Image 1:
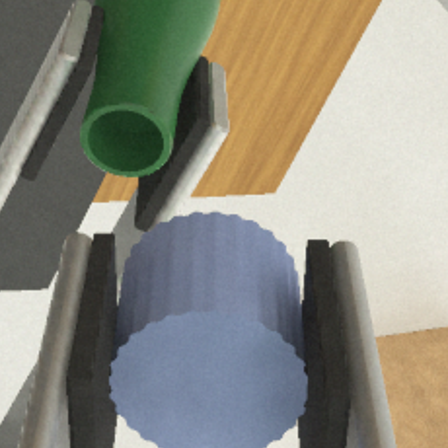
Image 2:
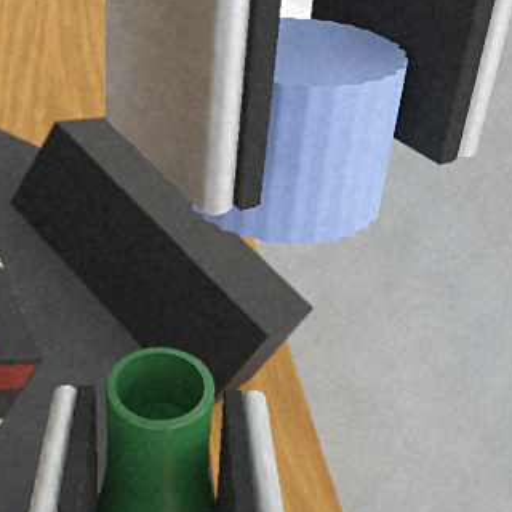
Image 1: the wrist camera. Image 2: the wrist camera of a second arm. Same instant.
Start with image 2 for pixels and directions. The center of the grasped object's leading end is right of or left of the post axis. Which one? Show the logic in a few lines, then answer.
Leading end at [280, 192], post at [159, 385]
Gap along the axis ≈ 24.9 mm
Pushed straight on, it lands at [259, 356]
Its miss has a component of 96.9 px right
Scale that way ≈ 8.13 px/mm
Offset = 96.9 / 8.13 = 11.9 mm
=> right

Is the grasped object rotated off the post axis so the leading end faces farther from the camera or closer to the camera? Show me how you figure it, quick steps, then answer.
If it were straight, the grasped object would be seen about 57° from end-on
It's seen about 62° from end-on
Its back end leans 62 - 57 = 5° farther from the camera, so its leading end points closer to the camera
=> closer

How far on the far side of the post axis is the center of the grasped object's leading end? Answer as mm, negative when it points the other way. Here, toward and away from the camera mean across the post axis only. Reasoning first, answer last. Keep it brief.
Image 2: leading end at [280, 192], post at [159, 385]
Image 1: leading end at [210, 282], post at [125, 141]
Let g be the gap along the axis, d the offset away from image 2's camera, and s the offset to the right in image 2
s ≈ 11.9 mm
In image 2 it looks 20.6 mm out along the axis: 0.67 g + 0.74 d - 0.07 s = 20.6
In image 1 it looks 13.9 mm out along the axis: 0.62 g - 0.74 d + 0.27 s = 13.9
Solving: g = 24.9 mm, d = 6.4 mm
=> 6.4
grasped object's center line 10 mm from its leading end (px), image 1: [209, 344]
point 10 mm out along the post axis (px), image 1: [115, 187]
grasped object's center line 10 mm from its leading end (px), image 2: [290, 106]
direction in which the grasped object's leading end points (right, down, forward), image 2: [-0.02, 0.86, 0.52]
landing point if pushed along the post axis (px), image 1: [221, 152]
